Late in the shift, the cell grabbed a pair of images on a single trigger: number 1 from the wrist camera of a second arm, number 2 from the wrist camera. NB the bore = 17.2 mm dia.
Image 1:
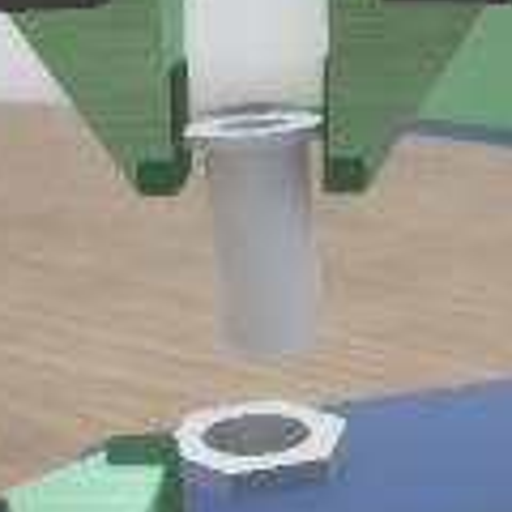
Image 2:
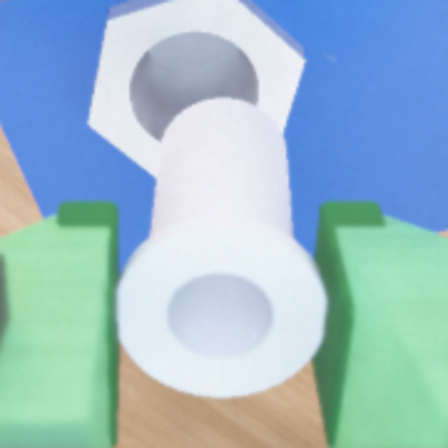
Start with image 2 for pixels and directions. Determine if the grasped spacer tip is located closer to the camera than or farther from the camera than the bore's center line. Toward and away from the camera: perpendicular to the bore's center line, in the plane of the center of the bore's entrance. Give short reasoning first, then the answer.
Image 2: leading end at (222, 156), bore at (194, 93)
Image 1: leading end at (271, 335), bore at (255, 434)
Let g be the gap along the axis, d the offset away from image 2's camera, and s the offset to the right in image 2
s ≈ 3.3 mm
In image 2 it looks 7.5 mm out along the axis: 0.44 g + 0.9 d - 0.02 s = 7.5
In image 1 it looks 14.6 mm out along the axis: 0.92 g - 0.38 d = 14.6
Solving: g = 16.1 mm, d = 0.5 mm
Final answer: farther
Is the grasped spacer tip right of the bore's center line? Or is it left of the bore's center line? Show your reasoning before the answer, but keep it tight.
Leading end at (222, 156), bore at (194, 93)
Gap along the axis ≈ 16.1 mm
Pushed straight in, it lands at (219, 96)
Its miss has a component of 24.9 px right
Scale that way ≈ 7.61 px/mm
Offset = 24.9 / 7.61 = 3.3 mm
Final answer: right
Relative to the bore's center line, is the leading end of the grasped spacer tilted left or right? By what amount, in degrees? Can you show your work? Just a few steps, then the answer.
Leading end at (222, 156)
30 mm back along its center line: (220, 303)
If it were straight, that would be at (231, 306)
The difference has a component of 11.5 px left
At about 10.24 px/mm, that's 11.5 / 10.24 = 1.1 mm
Its back end leans asin(1.1 / 30) = 2° that way, so its leading end points right
Final answer: 2° right
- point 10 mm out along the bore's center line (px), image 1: (252, 373)
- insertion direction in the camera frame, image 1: [0.03, 0.88, 0.47]
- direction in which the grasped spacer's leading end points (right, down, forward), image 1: [0.07, 0.88, 0.46]
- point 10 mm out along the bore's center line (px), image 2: (194, 129)
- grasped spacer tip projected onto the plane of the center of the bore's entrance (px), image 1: (276, 434)
